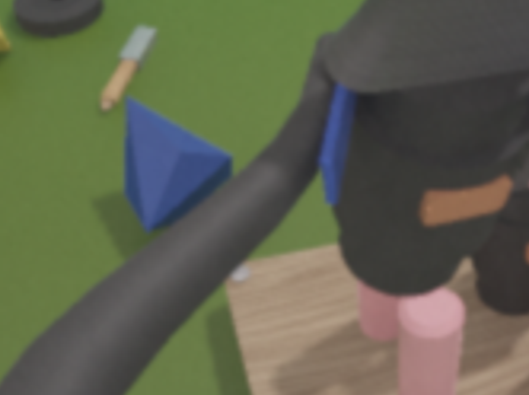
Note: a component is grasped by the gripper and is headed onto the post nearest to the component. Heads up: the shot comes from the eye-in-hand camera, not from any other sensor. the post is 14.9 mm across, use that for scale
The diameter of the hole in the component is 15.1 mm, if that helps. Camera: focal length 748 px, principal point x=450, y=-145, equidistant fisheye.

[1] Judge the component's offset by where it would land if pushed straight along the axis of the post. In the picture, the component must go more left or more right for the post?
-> More right
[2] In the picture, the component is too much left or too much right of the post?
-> Too much left
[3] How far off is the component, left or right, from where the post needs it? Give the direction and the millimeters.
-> 6.6 mm left
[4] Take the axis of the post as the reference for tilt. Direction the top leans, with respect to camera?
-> Toward the camera.
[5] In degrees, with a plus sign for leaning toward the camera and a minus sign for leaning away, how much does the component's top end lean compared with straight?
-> +8.6°
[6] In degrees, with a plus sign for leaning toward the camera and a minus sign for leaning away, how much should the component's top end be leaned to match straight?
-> -8.6°
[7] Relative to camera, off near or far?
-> Near
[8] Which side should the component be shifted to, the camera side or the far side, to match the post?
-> The far side, 2.9 mm.
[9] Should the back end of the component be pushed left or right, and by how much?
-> Left, 8.0°
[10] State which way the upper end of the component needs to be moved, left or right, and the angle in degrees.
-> Left, 8.0 degrees
